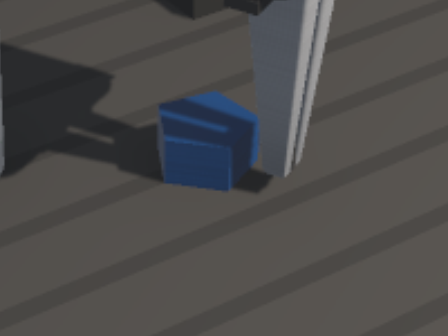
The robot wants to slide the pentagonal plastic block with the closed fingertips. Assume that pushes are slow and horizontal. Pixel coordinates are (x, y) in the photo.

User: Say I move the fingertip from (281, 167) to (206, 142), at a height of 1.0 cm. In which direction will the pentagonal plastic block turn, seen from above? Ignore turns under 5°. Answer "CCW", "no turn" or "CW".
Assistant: no turn
